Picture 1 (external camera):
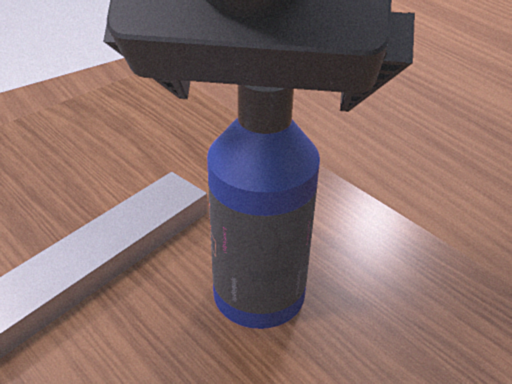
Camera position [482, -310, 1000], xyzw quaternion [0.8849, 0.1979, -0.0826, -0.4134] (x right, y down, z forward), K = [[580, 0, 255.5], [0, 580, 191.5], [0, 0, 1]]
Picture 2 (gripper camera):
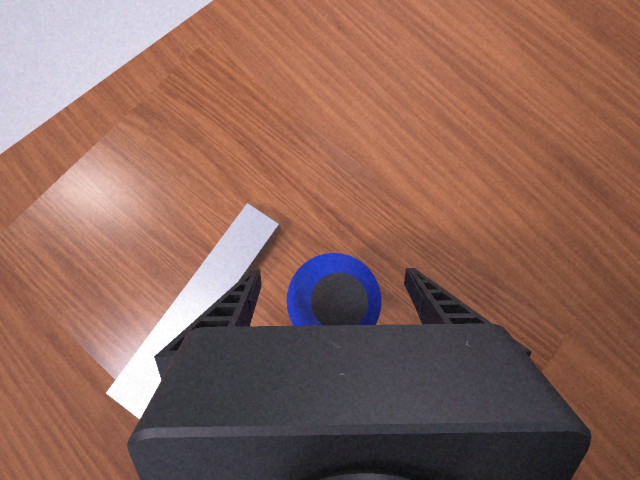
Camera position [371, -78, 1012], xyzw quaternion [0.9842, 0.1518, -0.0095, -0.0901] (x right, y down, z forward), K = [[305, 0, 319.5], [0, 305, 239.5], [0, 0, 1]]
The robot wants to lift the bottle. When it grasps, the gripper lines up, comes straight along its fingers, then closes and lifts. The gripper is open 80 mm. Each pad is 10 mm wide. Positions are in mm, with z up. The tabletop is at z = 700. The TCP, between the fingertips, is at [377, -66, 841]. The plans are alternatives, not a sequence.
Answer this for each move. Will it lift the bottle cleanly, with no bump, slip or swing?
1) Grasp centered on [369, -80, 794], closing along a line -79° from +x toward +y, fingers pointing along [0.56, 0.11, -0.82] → Yes
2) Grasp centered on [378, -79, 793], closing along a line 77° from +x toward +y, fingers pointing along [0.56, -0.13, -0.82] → Yes
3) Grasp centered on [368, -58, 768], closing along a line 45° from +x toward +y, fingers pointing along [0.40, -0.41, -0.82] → No
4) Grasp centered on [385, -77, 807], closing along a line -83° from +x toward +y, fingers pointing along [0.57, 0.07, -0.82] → Yes
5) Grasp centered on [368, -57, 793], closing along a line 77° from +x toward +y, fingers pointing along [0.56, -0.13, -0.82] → No
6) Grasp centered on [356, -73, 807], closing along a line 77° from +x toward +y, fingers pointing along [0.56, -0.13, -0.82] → No
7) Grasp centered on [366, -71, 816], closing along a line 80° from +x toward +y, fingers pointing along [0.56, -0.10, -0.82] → No
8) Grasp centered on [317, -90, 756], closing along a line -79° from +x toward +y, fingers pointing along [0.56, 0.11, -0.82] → No
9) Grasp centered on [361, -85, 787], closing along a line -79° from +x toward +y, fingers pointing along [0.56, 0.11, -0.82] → No
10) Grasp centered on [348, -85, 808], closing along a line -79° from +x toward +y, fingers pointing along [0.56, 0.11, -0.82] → No
